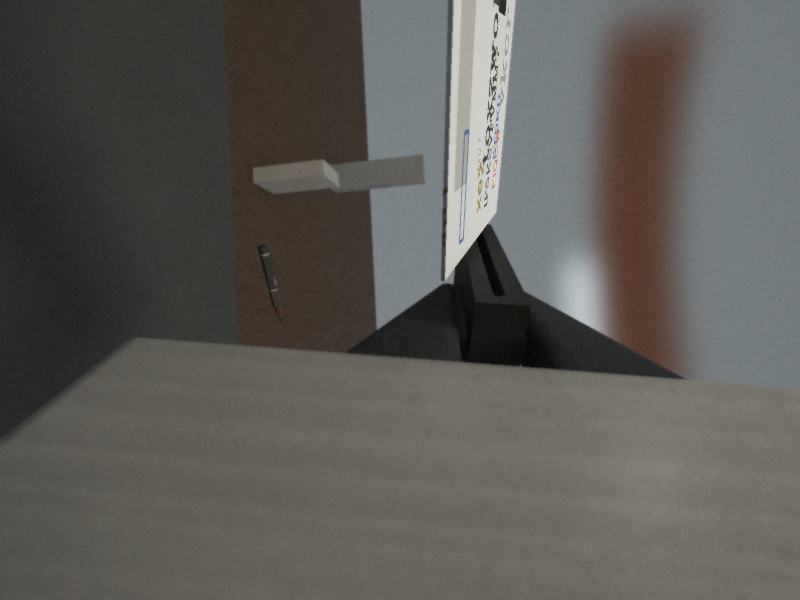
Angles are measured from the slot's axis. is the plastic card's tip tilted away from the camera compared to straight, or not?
yes

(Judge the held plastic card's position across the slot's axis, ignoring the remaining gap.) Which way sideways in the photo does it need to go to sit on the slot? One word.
right

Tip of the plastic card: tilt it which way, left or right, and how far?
3° to the left

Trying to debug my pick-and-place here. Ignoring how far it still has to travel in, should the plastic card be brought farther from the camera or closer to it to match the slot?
Closer

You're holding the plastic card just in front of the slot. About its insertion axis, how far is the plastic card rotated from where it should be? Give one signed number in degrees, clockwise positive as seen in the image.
+18°

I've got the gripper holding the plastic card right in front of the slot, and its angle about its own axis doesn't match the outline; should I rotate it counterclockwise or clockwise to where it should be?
Rotate it 18° counterclockwise.
